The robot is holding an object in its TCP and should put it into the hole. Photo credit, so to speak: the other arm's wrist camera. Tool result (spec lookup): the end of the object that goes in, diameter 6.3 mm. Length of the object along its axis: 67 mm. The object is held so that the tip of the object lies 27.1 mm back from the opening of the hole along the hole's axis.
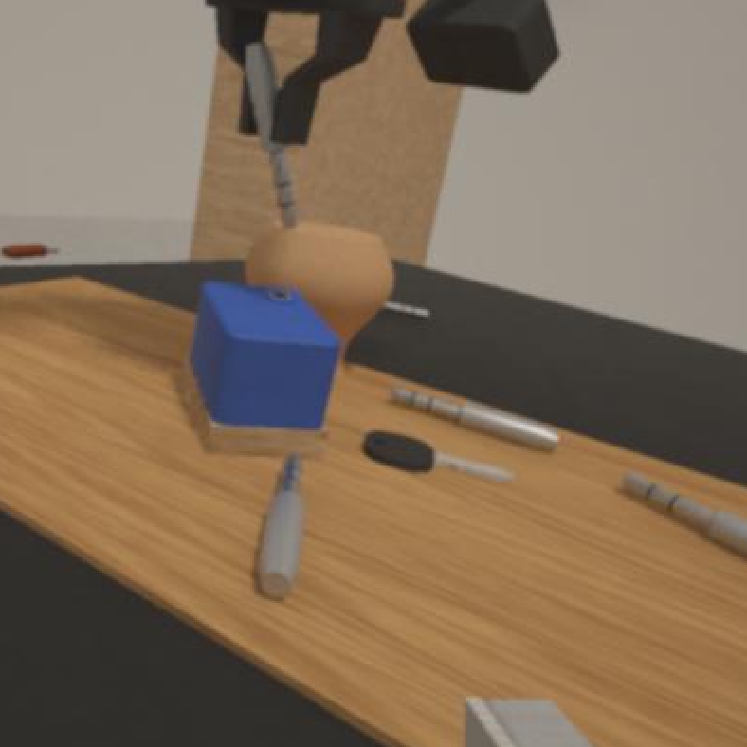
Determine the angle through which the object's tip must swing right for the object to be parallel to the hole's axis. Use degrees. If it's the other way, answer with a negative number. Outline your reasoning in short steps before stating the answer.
Tip at [291, 227]
50 mm back along its center line: [265, 92]
If it were straight, that would be at [318, 90]
The difference has a component of 50.6 px left
At about 2.82 px/mm, that's 50.6 / 2.82 = 17.9 mm
Its rear end leans asin(17.9 / 50) = 21° that way, so its tip points right
So: -21

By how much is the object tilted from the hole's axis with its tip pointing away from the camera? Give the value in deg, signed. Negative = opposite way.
+4

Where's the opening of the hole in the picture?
[280, 295]

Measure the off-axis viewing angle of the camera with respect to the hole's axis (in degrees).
73°

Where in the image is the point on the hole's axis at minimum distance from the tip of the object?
[293, 227]

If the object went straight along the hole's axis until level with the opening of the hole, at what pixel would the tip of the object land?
[277, 294]
